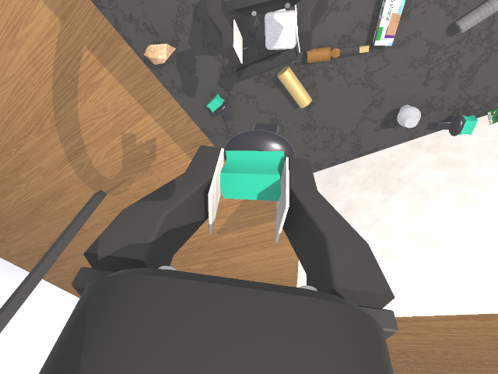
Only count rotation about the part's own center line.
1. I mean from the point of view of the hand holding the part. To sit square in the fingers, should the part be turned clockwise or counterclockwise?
Clockwise

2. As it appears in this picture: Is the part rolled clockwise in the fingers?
No

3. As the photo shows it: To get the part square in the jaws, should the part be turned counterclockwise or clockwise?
Clockwise

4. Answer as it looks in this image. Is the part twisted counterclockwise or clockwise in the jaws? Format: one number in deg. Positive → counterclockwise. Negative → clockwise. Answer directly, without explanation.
14
